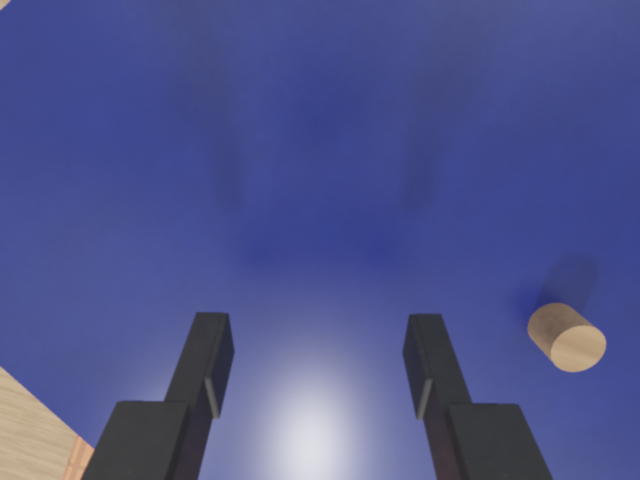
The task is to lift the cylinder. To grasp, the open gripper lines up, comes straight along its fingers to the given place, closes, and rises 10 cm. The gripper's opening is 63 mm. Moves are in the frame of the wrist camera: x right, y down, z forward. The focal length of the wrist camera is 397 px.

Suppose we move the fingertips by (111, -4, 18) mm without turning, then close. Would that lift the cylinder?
No
